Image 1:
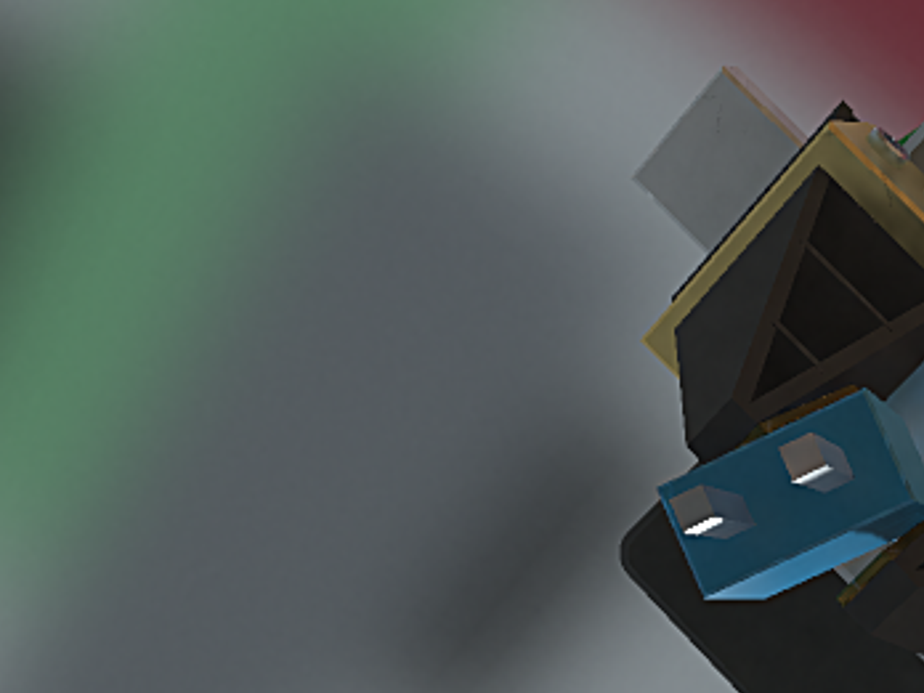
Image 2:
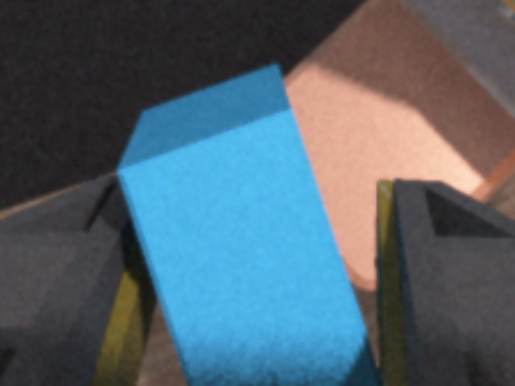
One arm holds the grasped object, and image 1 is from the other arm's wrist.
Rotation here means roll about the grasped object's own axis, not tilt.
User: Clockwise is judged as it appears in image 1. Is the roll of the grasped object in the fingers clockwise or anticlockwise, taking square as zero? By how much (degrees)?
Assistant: 20° clockwise
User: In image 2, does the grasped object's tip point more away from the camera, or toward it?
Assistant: away
